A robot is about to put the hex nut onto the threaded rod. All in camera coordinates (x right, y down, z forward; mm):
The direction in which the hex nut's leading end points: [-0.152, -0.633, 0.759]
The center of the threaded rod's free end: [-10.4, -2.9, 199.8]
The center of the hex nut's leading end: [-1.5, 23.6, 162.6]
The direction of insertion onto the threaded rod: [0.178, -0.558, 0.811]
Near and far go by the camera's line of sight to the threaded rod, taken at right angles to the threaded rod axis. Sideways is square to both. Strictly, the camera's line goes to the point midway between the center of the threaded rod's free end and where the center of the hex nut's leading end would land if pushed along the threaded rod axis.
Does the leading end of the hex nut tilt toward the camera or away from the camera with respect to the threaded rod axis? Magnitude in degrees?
0°
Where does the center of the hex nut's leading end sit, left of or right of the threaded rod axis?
right
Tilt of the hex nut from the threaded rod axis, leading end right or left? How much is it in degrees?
left, 20°
